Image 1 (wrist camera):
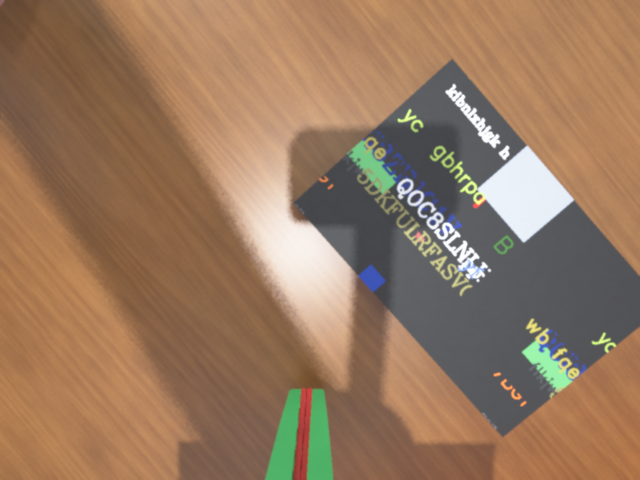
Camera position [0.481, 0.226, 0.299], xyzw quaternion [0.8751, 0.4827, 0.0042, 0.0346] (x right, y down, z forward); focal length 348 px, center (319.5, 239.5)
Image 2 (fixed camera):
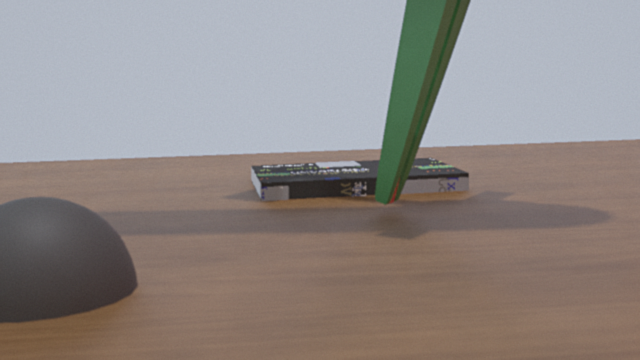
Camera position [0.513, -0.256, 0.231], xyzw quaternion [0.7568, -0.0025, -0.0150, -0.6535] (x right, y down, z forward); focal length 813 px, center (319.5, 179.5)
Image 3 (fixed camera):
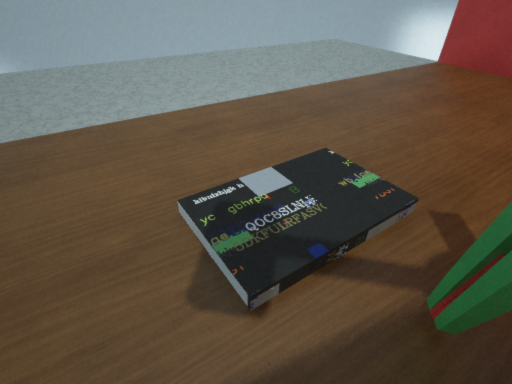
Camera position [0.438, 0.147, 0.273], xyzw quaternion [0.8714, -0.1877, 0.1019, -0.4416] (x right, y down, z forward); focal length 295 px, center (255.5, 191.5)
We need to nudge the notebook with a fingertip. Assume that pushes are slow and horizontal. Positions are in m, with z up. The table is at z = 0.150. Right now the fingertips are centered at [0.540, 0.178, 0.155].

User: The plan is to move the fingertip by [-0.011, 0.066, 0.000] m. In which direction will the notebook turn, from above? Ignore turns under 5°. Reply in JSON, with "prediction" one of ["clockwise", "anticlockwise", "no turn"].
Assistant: {"prediction": "no turn"}
